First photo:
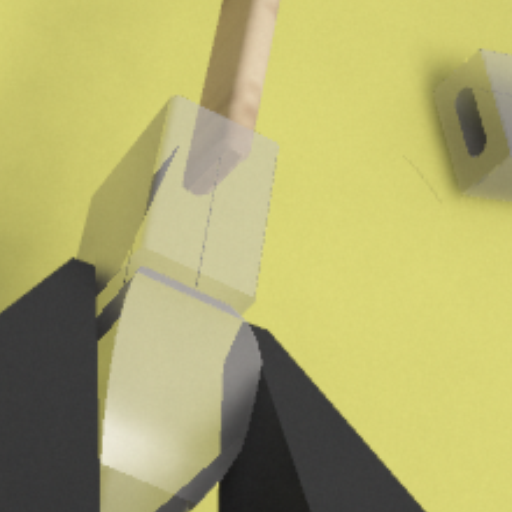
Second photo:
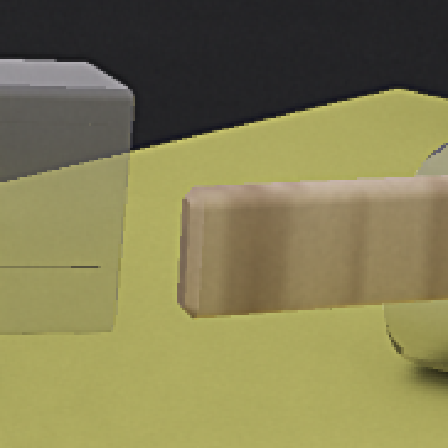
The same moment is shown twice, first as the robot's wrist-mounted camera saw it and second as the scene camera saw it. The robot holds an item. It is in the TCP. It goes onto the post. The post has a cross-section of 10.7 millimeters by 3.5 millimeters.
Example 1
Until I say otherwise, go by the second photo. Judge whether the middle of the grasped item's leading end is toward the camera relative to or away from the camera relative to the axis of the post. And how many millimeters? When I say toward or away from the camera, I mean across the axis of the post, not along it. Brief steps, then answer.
The second photo: leading end at [101, 195], post at [183, 253]
The first photo: leading end at [182, 172], post at [214, 173]
Let g be the gap along the axis, d the offset away from the second photo's camera, and s the offset downward in the second photo
s ≈ -4.9 mm
In the second photo it looks 6.1 mm out along the axis: 0.94 g + 0.33 d = 6.1
In the first photo it looks -3.3 mm across the axis (right is positive): -0.99 d - 0.1 s = -3.3
Solving: g = 5.1 mm, d = 3.8 mm
So: away, 3.8 mm
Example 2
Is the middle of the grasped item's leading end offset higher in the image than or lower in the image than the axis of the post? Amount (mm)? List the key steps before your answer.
Leading end at [101, 195], post at [183, 253]
Gap along the axis ≈ 5.1 mm
Pushed straight on, it lands at [163, 192]
Its miss has a component of 61.2 px up in the image
Scale that way ≈ 12.49 px/mm
Offset = 61.2 / 12.49 = 4.9 mm
So: higher, 4.9 mm
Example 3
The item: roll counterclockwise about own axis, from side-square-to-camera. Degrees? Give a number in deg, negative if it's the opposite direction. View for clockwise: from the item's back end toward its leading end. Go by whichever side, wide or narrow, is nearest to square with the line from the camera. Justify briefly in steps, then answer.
Across its leading end, its midline runs from [91, 313] to [111, 75]
Square to the camera, that would run from [100, 318] to [102, 72]
So it's rolled about 14° clockwise
So: -14
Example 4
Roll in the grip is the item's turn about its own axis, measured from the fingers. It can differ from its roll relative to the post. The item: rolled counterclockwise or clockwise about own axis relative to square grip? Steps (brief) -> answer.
Across its leading end, its midline runs from [91, 313] to [111, 75]
Square in the fingers, that would run from [97, 317] to [105, 72]
So it's rolled about 9° clockwise
So: clockwise
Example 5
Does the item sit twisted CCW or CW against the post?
It sits twisted 2° CCW.
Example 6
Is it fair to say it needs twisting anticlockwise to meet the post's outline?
No
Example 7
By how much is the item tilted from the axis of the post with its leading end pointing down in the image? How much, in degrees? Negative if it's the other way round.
3
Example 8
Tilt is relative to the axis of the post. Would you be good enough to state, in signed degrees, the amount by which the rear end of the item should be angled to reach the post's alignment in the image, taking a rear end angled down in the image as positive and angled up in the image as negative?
+3°
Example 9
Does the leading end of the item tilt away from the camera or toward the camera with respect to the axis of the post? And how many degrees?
away, 1 degree
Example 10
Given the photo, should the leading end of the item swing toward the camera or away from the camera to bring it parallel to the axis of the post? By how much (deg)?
toward, 1 degree
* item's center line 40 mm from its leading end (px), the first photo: [117, 493]
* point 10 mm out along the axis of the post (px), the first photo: [199, 245]
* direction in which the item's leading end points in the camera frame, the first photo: [0.21, -0.77, 0.60]
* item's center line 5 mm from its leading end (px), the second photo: [38, 195]
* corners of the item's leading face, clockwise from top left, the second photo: [87, 60], [137, 91], [115, 335], [67, 292]
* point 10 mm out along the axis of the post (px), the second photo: [57, 260]
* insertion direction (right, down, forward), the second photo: [0.84, -0.05, 0.55]
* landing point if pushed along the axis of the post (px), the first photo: [190, 135]
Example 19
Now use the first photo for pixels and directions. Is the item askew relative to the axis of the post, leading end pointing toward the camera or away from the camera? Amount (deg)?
away, 3 degrees
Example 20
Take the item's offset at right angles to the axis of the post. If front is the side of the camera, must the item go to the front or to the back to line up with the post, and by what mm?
To the back, 5.2 mm.
